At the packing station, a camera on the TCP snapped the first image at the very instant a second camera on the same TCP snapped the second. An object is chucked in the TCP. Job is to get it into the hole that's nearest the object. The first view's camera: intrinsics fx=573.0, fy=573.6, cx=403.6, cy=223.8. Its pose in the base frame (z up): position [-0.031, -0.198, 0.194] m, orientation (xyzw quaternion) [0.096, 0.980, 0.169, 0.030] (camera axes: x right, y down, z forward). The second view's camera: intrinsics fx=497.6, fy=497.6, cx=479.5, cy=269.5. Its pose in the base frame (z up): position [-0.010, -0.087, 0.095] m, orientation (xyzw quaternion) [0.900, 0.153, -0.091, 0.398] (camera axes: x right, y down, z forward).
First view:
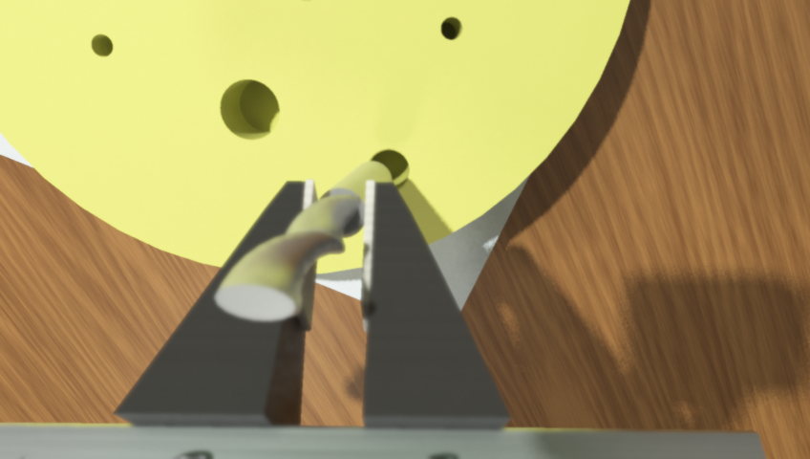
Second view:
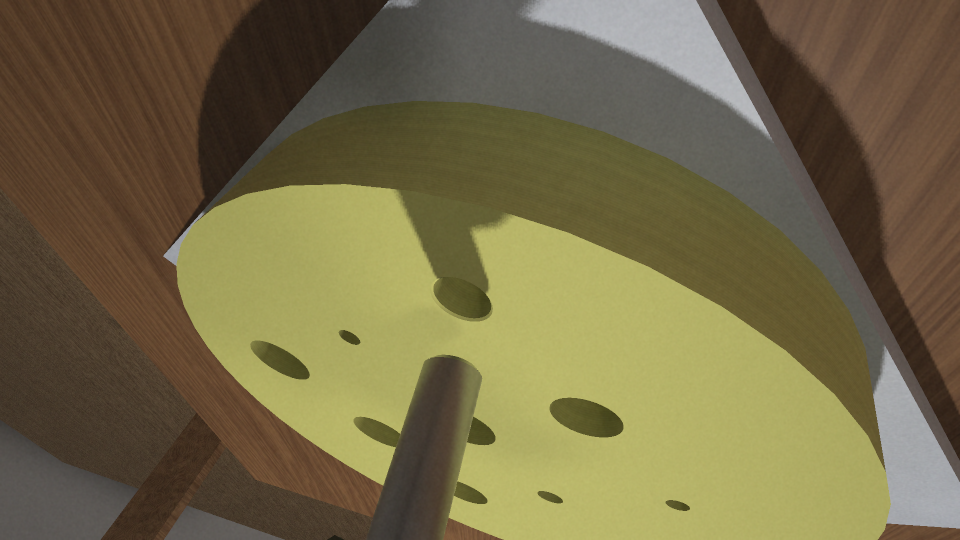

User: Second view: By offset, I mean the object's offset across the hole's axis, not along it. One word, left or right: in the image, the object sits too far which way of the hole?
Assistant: right

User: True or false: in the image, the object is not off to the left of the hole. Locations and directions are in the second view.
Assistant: True

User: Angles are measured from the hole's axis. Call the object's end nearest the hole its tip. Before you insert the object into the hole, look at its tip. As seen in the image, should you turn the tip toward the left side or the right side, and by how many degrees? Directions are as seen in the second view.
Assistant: The right side, 8 degrees

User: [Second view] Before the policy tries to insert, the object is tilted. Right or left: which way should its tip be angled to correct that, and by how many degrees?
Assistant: Right, 8 degrees

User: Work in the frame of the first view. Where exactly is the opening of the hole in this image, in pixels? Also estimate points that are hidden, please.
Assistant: [389, 170]

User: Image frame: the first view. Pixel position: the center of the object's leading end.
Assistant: [372, 180]

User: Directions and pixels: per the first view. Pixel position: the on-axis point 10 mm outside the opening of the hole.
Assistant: [388, 177]

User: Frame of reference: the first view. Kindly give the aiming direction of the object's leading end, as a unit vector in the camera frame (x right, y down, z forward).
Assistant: [0.13, -0.26, 0.96]

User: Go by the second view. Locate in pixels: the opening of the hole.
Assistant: [461, 300]

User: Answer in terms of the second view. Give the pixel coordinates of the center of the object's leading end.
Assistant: [454, 367]

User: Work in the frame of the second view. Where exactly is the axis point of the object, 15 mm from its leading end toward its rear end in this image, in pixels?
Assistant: [429, 454]

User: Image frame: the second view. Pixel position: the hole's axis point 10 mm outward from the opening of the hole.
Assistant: [440, 343]

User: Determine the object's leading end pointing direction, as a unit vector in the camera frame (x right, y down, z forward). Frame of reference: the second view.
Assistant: [0.22, -0.77, 0.59]

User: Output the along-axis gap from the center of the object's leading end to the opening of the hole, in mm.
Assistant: 13

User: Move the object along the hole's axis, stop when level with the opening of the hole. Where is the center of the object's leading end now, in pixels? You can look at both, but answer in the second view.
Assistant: [479, 309]

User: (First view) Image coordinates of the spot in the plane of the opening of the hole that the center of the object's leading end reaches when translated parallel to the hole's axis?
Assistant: [375, 171]
